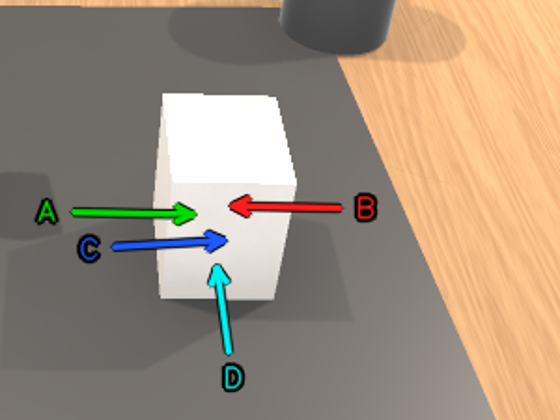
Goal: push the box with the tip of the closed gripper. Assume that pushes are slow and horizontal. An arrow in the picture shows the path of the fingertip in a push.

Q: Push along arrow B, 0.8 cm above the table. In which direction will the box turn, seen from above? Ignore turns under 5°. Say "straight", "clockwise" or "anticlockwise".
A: anticlockwise
